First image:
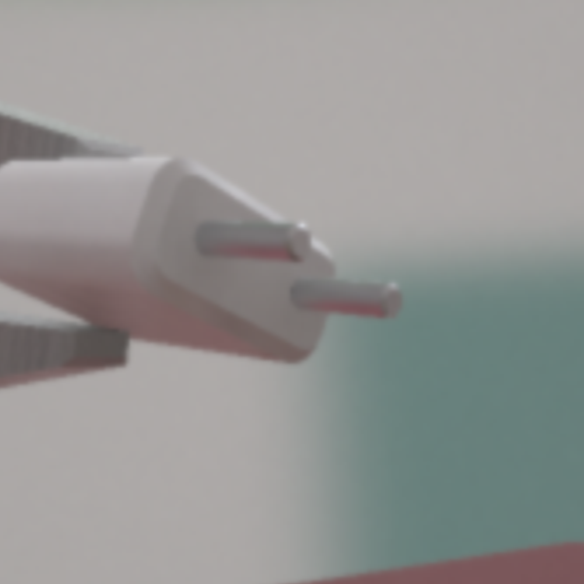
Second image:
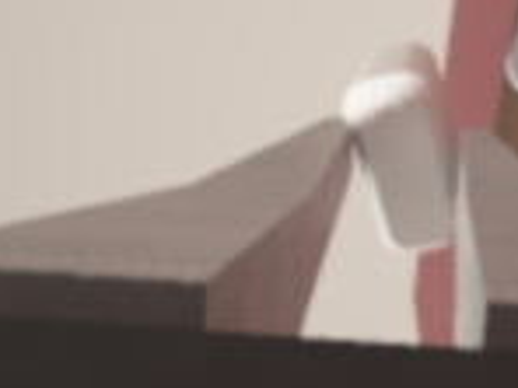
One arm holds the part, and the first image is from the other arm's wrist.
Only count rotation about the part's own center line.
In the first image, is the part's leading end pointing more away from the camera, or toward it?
toward
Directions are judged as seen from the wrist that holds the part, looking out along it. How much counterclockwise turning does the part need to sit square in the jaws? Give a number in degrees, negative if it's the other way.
-18
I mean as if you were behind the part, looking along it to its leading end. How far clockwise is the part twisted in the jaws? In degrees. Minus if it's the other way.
-18
